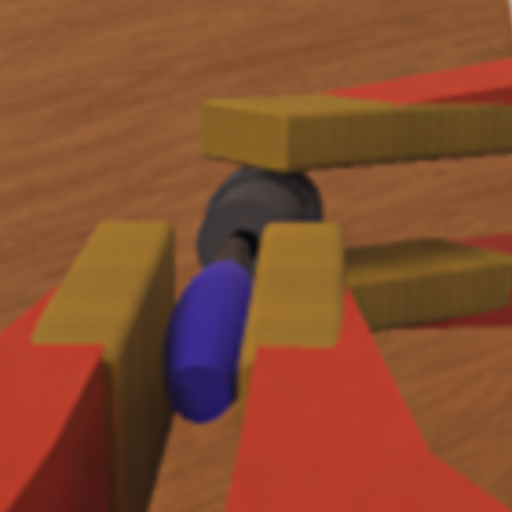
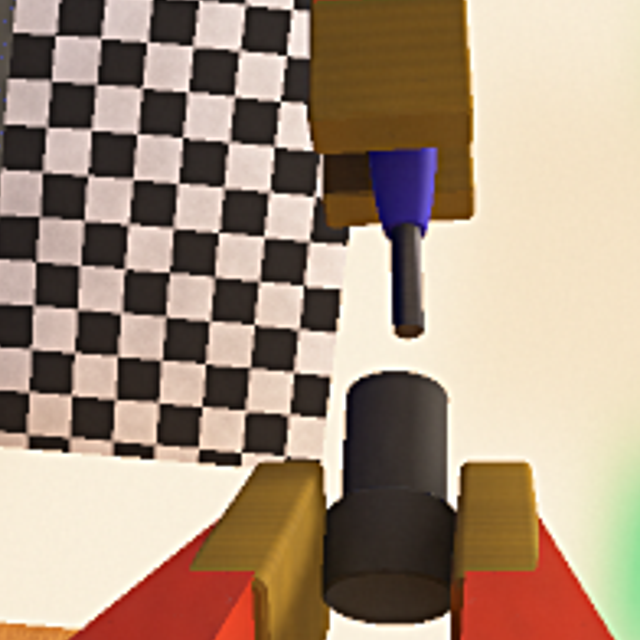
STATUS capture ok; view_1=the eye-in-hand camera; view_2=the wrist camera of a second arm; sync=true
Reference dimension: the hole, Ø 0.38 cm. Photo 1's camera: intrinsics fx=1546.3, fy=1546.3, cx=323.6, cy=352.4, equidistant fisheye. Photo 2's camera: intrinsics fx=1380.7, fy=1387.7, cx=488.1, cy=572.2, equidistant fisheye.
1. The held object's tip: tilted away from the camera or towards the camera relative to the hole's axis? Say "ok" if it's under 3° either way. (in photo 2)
away
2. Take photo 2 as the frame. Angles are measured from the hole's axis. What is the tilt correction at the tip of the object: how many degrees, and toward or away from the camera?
4.5° toward the camera
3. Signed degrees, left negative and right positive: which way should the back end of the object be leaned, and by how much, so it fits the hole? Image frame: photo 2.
+3.7°
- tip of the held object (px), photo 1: (234, 252)
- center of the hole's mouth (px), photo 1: (244, 247)
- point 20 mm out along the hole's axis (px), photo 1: (217, 283)
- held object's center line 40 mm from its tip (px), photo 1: (205, 369)
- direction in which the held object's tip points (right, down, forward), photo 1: [0.00, -0.31, 0.95]
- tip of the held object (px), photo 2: (408, 331)
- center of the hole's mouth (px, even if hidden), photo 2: (397, 397)
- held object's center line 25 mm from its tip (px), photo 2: (402, 153)
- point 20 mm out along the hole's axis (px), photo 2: (402, 252)
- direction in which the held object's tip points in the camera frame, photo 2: [0.06, 0.94, -0.33]
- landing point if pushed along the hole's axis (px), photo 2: (406, 397)
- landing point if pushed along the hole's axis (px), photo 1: (245, 238)
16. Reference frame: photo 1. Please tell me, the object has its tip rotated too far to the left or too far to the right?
Too far to the left.
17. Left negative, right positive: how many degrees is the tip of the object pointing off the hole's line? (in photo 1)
-4.7°
